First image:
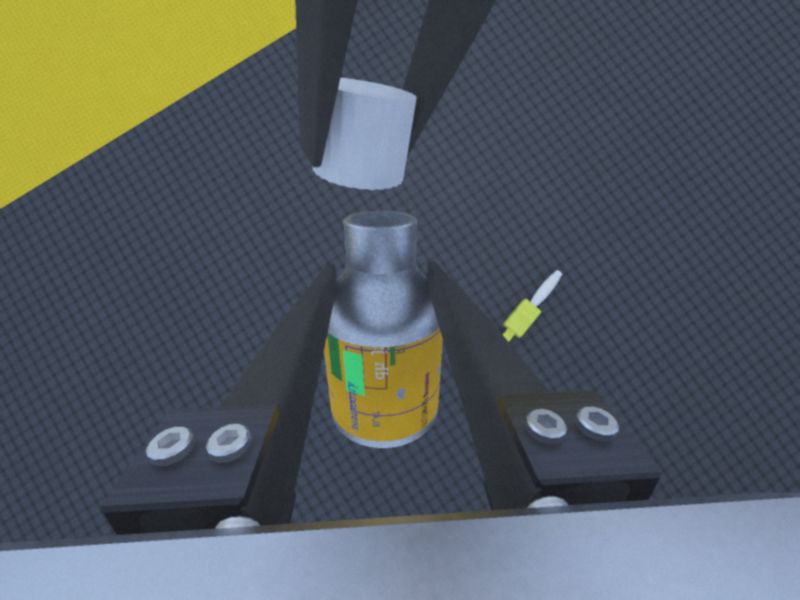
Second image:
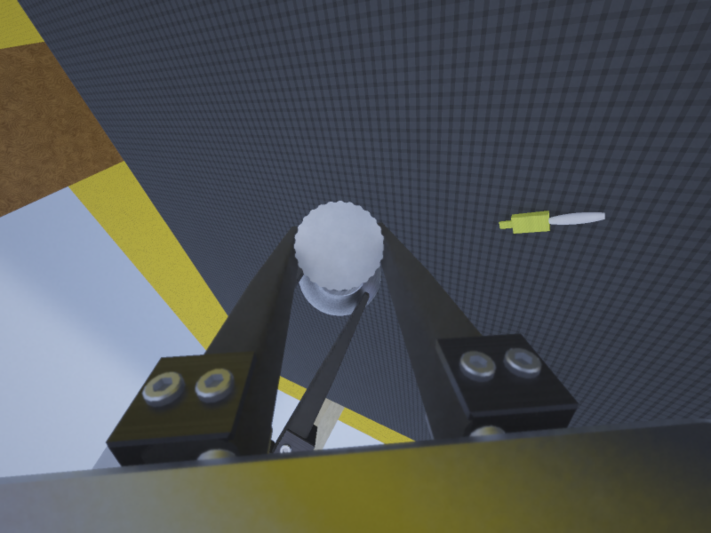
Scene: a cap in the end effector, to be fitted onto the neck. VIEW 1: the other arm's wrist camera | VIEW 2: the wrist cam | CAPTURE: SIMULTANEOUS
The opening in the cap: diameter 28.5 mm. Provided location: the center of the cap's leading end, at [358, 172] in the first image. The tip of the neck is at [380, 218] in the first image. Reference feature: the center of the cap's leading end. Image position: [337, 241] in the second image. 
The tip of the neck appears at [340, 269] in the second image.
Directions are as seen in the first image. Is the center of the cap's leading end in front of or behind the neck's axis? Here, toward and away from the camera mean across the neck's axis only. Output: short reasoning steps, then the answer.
Leading end at [358, 172], neck at [380, 218]
Gap along the axis ≈ 15.3 mm
Pushed straight on, it lands at [360, 212]
Its miss has a component of 5.9 px away from the viewer
Scale that way ≈ 0.61 px/mm
Offset = 5.9 / 0.61 = 9.7 mm
So: behind
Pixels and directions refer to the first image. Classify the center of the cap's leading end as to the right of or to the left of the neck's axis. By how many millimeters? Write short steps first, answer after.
Leading end at [358, 172], neck at [380, 218]
Gap along the axis ≈ 15.3 mm
Pushed straight on, it lands at [360, 212]
Its miss has a component of 19.3 px to the left
Scale that way ≈ 2.58 px/mm
Offset = 19.3 / 2.58 = 7.5 mm
So: 7.5 mm left
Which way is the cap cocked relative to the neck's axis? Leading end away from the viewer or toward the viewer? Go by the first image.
away
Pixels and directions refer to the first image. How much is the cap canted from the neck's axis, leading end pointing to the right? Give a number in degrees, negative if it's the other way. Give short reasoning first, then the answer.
Leading end at [358, 172]
20 mm back along its center line: [363, 113]
If it were straight, that would be at [355, 112]
The difference has a component of 8.1 px to the right
At about 2.89 px/mm, that's 8.1 / 2.89 = 2.8 mm
Its rear end leans asin(2.8 / 20) = 8° that way, so its leading end points to the left
So: -8
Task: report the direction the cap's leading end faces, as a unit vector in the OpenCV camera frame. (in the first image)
[-0.16, 0.78, 0.61]
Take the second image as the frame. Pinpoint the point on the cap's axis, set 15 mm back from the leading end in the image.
[338, 244]
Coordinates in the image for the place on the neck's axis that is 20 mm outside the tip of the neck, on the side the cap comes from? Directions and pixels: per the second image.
[341, 266]
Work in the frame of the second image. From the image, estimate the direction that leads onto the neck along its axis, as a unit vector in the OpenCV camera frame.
[-0.06, 0.09, 0.99]
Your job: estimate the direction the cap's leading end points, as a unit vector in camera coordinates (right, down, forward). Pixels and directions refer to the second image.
[-0.08, -0.16, 0.98]
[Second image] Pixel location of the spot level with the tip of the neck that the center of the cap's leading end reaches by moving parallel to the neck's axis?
[337, 246]
